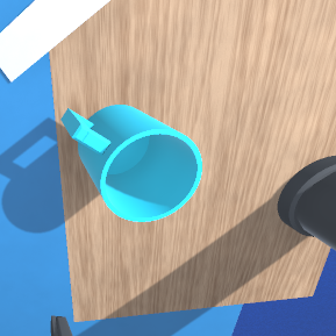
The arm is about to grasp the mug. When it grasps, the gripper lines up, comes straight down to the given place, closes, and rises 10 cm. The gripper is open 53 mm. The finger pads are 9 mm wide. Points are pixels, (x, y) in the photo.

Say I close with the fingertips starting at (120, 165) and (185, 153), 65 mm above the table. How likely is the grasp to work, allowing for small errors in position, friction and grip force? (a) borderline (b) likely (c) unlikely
b
